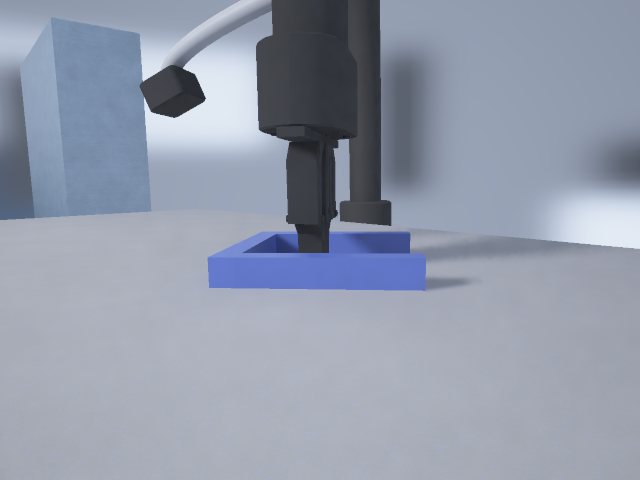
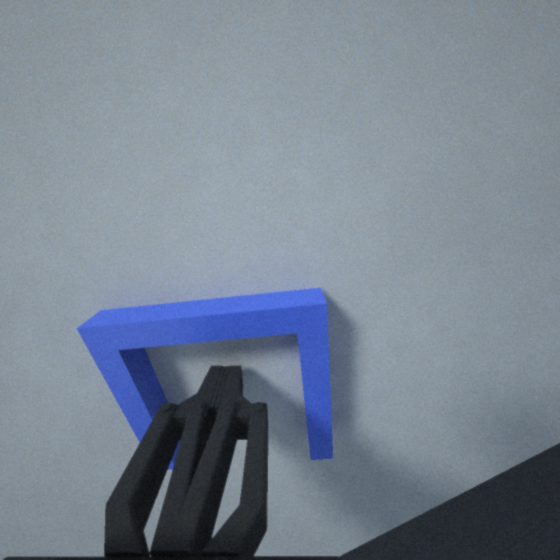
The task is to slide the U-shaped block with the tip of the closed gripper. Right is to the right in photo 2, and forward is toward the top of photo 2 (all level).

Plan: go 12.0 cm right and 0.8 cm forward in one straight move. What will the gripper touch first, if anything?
The U-shaped block
